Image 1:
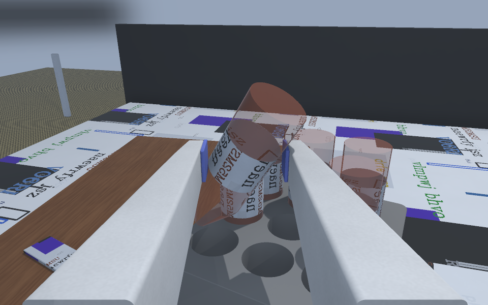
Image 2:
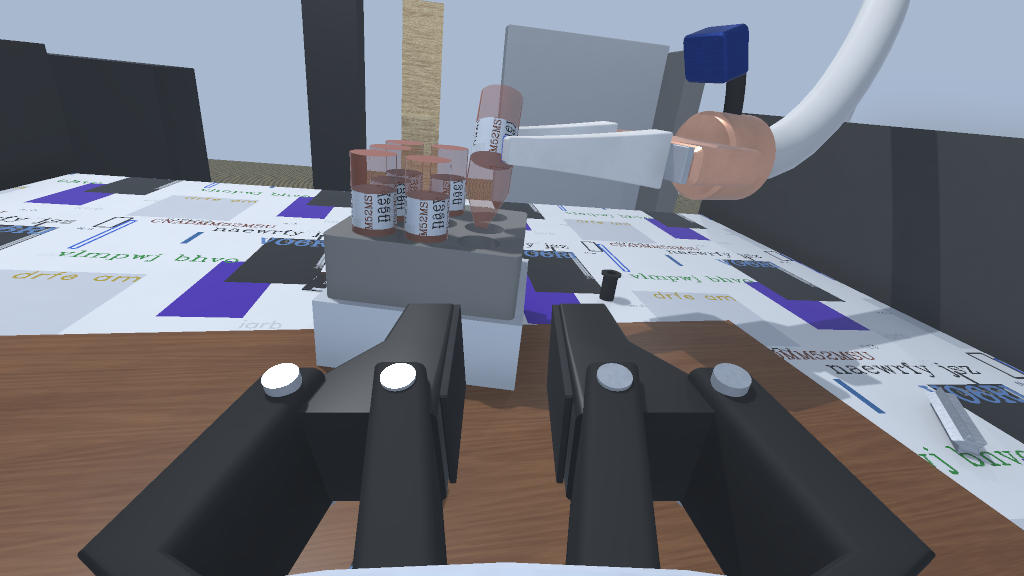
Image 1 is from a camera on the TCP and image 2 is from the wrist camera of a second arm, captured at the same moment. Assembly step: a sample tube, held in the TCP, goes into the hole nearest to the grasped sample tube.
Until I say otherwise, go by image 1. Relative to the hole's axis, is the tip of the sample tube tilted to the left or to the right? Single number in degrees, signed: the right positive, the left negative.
-24
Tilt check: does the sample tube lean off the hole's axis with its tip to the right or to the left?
left
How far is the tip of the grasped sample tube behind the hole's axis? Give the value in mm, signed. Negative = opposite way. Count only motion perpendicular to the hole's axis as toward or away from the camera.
3.2
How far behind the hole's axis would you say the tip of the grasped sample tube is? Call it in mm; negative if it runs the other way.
3.2
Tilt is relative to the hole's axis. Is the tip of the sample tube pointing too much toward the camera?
No
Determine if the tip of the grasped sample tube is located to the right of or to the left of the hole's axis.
left
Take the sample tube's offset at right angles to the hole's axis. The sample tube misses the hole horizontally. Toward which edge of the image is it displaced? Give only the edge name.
left
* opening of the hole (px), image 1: [214, 240]
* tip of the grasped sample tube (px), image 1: [200, 221]
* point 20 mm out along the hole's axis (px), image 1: [213, 211]
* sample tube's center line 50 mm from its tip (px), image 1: [237, 165]
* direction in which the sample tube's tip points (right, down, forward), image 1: [-0.45, 0.68, 0.58]
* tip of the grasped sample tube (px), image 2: [480, 227]
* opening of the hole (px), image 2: [478, 242]
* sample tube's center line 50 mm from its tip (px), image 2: [492, 154]
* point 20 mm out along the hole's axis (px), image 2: [480, 212]
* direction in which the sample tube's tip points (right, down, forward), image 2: [-0.15, 0.98, -0.15]
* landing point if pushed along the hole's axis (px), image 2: [479, 246]
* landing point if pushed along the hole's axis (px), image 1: [201, 238]
